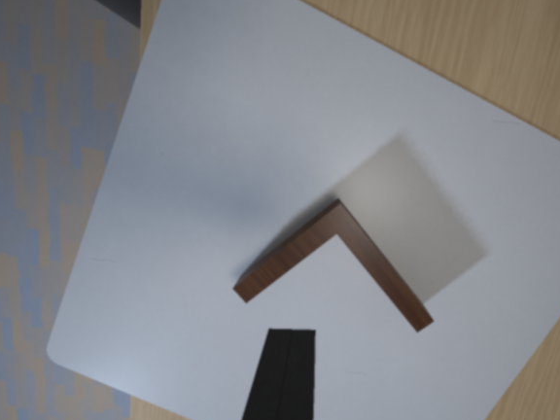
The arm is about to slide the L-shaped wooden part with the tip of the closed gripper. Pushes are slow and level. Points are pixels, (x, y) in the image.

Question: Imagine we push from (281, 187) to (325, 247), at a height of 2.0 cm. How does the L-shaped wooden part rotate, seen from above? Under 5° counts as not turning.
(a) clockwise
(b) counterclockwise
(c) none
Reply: c
